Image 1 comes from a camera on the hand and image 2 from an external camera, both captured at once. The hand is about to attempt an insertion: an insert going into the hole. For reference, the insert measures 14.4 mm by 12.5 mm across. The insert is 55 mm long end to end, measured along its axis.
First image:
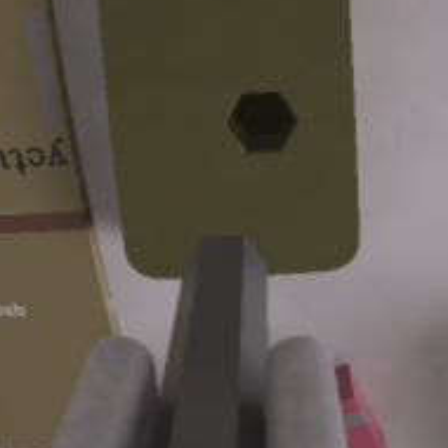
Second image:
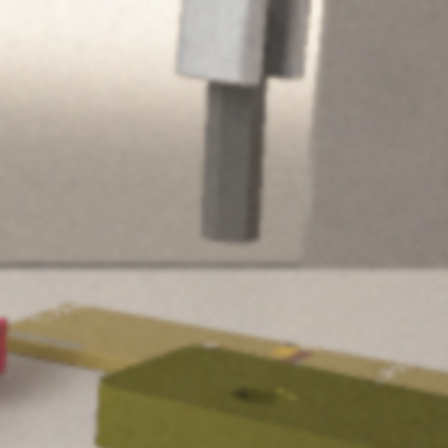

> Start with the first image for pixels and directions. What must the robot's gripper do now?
Shift the insert 5 mm to the right and 17 mm nearer to the camera. Then slide it straight in.
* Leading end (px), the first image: x=225, y=265
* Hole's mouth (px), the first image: x=261, y=122
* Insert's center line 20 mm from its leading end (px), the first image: x=220, y=328
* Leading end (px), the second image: x=229, y=238
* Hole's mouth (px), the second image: x=263, y=395
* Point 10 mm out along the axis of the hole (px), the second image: x=266, y=354
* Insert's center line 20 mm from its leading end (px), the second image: x=233, y=155
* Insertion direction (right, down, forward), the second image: [-0.07, 0.97, 0.23]
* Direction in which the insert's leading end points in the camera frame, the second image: [-0.04, 0.98, 0.21]
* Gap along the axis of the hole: 35 mm
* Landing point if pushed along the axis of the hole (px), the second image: x=219, y=376
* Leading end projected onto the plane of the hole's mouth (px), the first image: x=232, y=194
